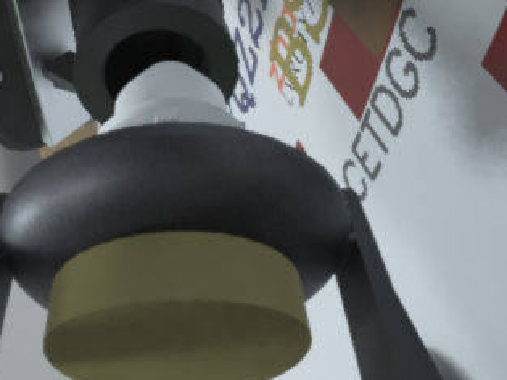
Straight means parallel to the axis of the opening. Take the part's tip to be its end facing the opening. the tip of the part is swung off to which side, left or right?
right
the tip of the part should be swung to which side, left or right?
left
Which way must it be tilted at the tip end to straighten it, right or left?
left
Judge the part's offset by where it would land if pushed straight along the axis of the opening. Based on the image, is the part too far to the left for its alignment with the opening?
No
